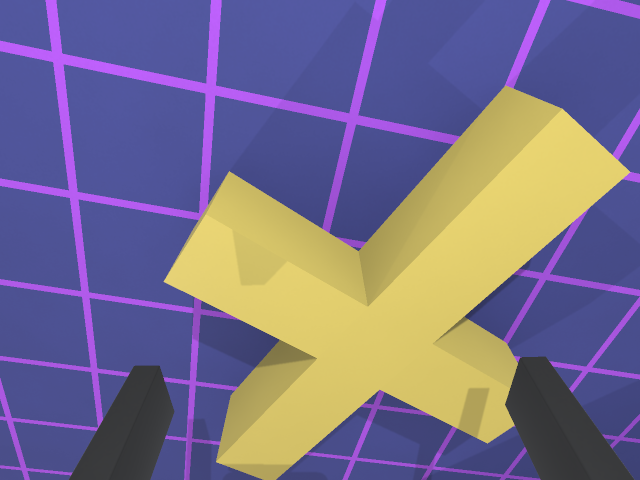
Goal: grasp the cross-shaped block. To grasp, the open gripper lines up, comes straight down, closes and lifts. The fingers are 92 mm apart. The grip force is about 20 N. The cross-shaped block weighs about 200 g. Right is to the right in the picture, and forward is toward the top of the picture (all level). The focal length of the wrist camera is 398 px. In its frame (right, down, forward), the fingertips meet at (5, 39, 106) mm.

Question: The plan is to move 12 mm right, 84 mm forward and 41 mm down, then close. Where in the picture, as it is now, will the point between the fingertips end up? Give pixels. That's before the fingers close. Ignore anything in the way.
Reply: (386, 22)

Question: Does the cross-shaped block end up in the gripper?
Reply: No.
